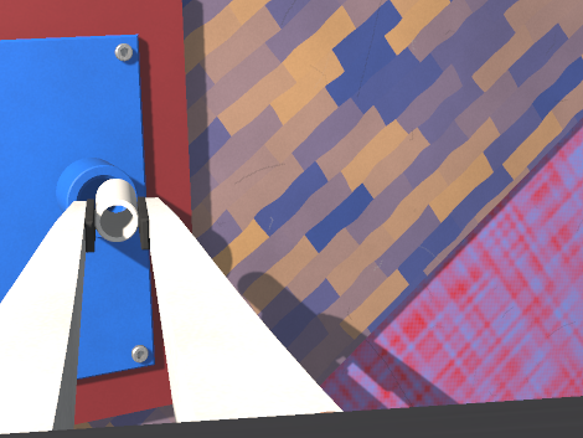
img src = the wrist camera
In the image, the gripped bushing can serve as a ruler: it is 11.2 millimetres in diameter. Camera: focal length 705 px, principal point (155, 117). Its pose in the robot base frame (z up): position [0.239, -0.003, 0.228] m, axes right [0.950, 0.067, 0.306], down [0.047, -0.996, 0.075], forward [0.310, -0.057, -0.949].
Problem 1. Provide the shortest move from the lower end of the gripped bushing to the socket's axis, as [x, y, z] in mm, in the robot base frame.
[-0.5, -3.4, 0.0]

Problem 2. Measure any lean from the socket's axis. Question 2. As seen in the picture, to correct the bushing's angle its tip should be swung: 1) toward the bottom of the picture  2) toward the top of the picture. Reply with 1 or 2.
1

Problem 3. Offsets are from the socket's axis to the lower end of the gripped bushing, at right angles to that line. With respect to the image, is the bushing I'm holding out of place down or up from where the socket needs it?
up

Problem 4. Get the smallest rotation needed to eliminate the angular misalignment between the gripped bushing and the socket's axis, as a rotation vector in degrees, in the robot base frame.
[-6, 14, 0]

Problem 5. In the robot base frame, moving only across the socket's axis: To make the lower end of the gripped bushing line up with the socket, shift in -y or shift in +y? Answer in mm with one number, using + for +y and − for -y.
-3.4

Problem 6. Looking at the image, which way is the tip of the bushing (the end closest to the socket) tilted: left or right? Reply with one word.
right

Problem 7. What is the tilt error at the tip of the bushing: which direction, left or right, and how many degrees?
Right, 14°

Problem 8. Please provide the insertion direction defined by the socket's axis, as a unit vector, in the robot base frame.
[0.00, 0.00, -1.00]

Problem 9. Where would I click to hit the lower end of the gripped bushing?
(116, 198)

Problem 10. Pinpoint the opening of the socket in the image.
(103, 201)

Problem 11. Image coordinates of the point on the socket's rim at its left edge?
(80, 203)

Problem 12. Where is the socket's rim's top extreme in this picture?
(102, 178)

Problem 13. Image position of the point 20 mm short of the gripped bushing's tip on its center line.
(116, 220)

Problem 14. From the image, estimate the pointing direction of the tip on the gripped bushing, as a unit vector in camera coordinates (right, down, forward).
[-0.07, -0.17, 0.98]

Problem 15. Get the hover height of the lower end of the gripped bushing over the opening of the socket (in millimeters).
12.1 mm

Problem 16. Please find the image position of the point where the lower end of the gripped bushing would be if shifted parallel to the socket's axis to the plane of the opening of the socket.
(105, 190)

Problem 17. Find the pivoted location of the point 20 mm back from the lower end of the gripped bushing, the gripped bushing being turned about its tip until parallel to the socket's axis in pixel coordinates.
(136, 212)
